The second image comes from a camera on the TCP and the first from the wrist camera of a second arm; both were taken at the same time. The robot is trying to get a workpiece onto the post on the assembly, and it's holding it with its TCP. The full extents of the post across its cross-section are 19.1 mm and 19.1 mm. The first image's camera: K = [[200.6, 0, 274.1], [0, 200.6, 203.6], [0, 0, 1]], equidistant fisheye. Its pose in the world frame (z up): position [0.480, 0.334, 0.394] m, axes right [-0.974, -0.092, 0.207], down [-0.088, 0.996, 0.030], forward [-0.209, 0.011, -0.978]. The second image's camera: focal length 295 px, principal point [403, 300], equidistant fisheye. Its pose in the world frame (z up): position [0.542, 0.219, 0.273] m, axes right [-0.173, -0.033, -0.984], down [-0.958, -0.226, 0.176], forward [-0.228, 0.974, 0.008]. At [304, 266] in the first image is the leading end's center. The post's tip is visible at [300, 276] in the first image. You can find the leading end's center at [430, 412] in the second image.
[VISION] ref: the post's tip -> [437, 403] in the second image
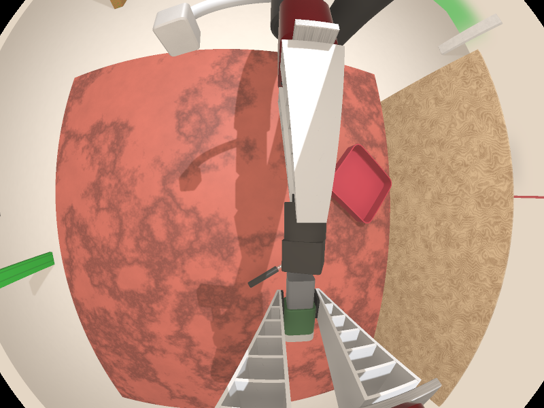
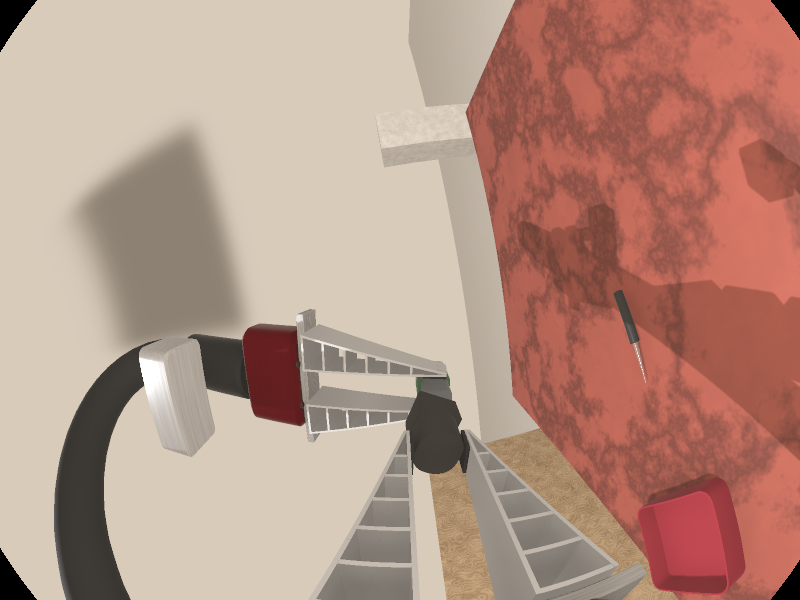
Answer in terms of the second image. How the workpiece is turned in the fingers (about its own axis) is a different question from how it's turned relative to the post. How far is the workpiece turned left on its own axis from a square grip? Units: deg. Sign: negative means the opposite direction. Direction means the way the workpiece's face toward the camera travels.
-19.3
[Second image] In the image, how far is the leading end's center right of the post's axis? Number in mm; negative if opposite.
-5.4
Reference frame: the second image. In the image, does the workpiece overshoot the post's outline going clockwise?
Yes.
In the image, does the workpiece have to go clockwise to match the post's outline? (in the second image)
No.
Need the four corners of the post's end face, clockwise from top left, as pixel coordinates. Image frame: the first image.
[286, 271], [310, 270], [316, 280], [288, 281]
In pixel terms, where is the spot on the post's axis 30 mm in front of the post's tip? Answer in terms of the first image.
[301, 236]
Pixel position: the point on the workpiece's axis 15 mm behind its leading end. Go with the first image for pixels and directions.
[304, 246]
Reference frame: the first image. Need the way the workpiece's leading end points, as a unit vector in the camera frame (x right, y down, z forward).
[0.00, 1.00, 0.04]
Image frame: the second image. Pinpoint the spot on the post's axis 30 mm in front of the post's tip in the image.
[443, 427]
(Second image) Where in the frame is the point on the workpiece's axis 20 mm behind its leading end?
[433, 429]
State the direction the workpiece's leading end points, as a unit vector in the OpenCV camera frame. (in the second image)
[-0.01, -0.14, 0.99]
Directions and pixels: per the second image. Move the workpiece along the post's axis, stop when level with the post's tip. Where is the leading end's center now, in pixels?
[429, 406]
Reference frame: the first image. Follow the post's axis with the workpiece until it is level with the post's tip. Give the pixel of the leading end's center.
[303, 278]
